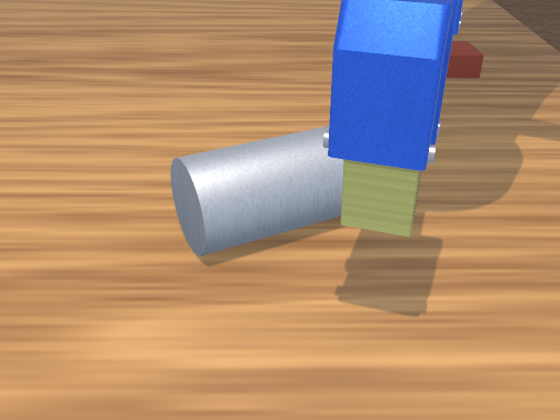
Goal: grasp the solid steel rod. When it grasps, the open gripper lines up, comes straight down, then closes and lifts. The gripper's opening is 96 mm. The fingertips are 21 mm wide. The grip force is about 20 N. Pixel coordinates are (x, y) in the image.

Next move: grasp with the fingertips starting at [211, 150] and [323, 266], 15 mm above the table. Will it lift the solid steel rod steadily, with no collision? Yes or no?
Yes
